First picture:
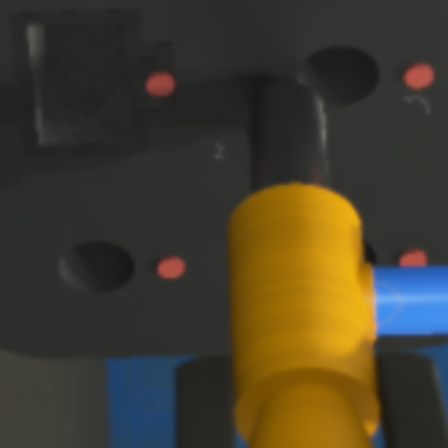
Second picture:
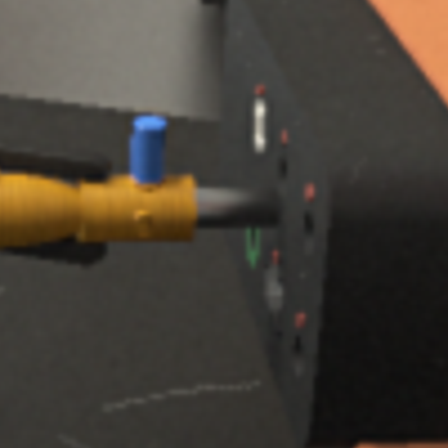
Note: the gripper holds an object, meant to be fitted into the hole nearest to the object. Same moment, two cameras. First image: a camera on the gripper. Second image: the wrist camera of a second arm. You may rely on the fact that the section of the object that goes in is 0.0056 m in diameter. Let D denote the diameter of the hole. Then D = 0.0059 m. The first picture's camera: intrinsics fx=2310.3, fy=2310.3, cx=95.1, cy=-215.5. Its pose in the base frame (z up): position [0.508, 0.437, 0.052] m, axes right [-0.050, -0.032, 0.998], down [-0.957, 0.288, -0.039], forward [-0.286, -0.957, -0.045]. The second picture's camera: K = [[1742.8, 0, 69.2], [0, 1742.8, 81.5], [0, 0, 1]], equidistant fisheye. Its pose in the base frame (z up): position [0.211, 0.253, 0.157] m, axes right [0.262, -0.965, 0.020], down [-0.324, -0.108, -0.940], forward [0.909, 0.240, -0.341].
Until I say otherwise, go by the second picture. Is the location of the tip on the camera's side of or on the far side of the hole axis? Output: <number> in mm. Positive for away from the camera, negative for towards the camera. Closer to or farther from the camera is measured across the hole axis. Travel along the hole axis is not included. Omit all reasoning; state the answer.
-0.2
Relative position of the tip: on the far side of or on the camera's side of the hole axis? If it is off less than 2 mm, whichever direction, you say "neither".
neither
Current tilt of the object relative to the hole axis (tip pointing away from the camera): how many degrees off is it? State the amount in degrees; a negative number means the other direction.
0
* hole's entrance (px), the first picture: (338, 76)
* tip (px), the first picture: (284, 108)
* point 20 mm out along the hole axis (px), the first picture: (360, 284)
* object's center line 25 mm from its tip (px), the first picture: (304, 379)
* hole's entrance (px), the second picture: (282, 175)
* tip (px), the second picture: (276, 207)
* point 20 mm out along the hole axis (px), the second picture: (143, 177)
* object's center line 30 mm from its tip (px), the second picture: (65, 210)
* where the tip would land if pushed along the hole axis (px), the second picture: (283, 207)
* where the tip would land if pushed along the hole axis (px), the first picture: (283, 98)
